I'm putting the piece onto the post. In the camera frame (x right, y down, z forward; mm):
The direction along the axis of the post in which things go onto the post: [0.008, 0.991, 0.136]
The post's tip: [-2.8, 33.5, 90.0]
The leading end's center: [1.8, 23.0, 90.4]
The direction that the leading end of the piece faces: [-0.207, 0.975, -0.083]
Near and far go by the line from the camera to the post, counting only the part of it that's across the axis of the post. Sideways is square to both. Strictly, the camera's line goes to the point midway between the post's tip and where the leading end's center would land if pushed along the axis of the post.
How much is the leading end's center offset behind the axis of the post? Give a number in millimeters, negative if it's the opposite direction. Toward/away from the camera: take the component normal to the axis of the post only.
1.8
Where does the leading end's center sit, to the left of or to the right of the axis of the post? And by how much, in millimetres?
Right, 4.8 mm
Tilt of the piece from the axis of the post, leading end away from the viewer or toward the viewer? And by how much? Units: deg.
Toward, 13°
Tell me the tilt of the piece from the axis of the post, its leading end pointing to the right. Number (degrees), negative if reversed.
-13
